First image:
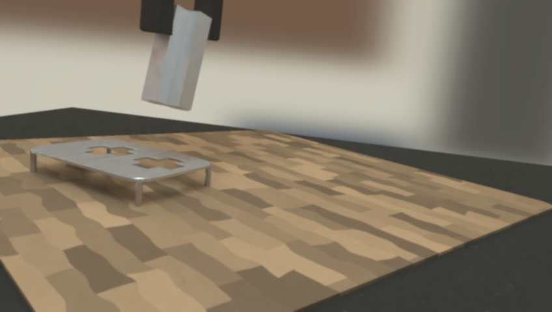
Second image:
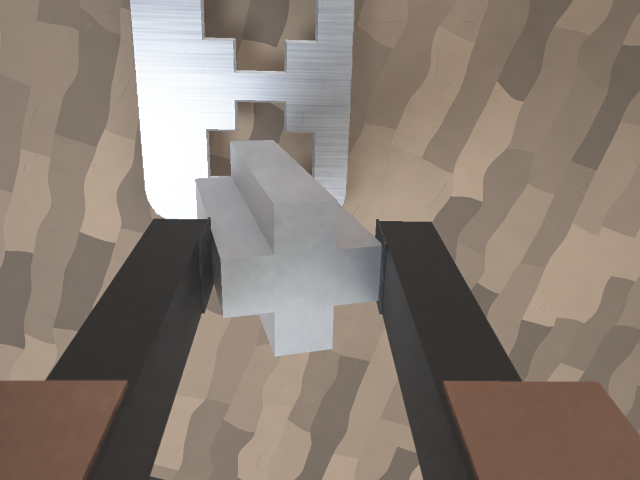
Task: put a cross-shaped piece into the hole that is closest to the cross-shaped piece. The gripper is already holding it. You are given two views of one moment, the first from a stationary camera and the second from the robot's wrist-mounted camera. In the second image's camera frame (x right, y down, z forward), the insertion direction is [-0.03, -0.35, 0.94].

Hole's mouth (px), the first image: (158, 162)
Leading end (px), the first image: (165, 105)
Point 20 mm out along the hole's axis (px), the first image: (159, 138)
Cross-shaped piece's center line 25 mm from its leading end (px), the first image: (172, 74)
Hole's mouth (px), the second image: (261, 155)
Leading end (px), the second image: (252, 196)
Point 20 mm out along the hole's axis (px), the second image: (257, 165)
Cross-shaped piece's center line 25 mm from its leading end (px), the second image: (266, 217)
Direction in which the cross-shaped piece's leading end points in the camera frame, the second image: [-0.27, -0.34, 0.90]
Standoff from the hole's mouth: 47.5 mm
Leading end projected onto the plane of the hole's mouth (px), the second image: (261, 166)
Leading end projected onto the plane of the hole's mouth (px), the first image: (163, 163)
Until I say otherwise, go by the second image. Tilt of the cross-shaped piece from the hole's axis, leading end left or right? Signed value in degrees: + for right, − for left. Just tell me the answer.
-14
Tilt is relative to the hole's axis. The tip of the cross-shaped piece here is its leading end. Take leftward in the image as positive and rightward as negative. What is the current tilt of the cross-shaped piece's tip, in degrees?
14°
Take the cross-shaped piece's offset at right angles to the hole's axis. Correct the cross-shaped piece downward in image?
No
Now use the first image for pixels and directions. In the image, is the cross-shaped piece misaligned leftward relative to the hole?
No
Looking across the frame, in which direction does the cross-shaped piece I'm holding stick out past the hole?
To the right.
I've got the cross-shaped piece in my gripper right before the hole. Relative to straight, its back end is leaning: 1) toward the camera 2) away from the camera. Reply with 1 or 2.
2
